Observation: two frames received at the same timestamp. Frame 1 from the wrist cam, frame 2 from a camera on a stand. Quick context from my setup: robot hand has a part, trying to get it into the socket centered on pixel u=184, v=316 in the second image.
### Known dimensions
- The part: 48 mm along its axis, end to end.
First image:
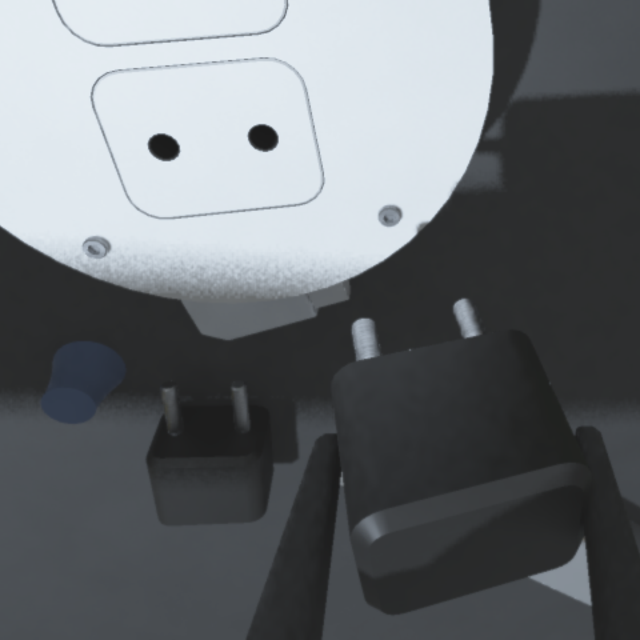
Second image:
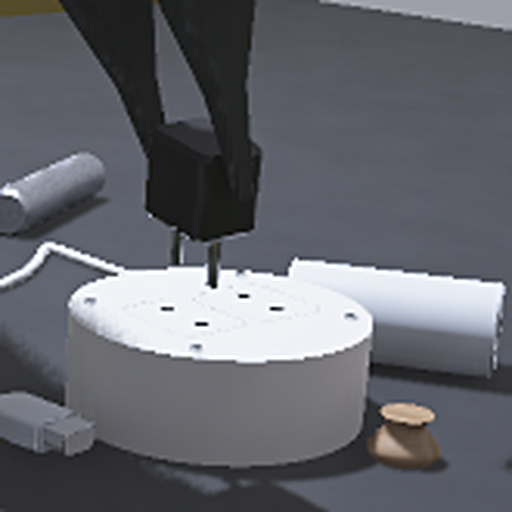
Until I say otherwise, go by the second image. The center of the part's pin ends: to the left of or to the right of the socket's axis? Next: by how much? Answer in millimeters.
2.5 mm right
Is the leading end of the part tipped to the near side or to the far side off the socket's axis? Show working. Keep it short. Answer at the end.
If it were straight, the part would be seen about 74° from end-on
It's seen about 64° from end-on
Its rear end leans 74 - 64 = 10° to the near side, so its leading end points to the far side
Answer: Far side
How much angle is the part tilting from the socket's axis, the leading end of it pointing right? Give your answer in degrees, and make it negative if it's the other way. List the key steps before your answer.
Leading end at x=194, y=274
30 mm back along its center line: x=201, y=189
If it were straight, that would be at x=199, y=184
The difference has a component of 2.0 px right
At about 3.15 px/mm, that's 2.0 / 3.15 = 0.6 mm
Its rear end leans asin(0.6 / 30) = 1° that way, so its leading end points left
Answer: -1
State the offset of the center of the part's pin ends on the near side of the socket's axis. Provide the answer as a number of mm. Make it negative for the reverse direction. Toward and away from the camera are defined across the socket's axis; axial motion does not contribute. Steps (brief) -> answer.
The second image: leading end at x=194, y=274, socket at x=184, y=316
The first image: leading end at x=414, y=315, socket at x=213, y=142
Let g be the gap along the axis, d the offset away from the second image's camera, and s the offset to the right in the second image
s ≈ 2.5 mm
In the second image it looks 13.6 mm out along the axis: 0.95 g + 0.3 d = 13.6
In the first image it looks 44.3 mm across the axis (right is positive): -1.0 d + 0.04 s = 44.3
Solving: g = 28.3 mm, d = -44.2 mm
Answer: 44.2
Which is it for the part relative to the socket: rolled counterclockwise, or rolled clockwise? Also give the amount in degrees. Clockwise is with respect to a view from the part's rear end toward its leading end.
1° clockwise
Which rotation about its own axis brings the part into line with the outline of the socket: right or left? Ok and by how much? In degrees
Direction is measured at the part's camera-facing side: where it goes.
1° right
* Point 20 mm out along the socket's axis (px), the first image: x=189, y=189
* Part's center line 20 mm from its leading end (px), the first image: x=436, y=395
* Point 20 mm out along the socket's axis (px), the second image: x=187, y=262
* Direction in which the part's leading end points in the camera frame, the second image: [-0.06, 0.86, 0.51]
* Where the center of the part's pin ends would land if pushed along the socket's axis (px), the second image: x=188, y=356
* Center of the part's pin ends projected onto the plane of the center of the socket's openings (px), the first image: x=410, y=237
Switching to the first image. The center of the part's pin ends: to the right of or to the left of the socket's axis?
Right
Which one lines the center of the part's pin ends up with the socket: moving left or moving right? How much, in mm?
42.3 mm left
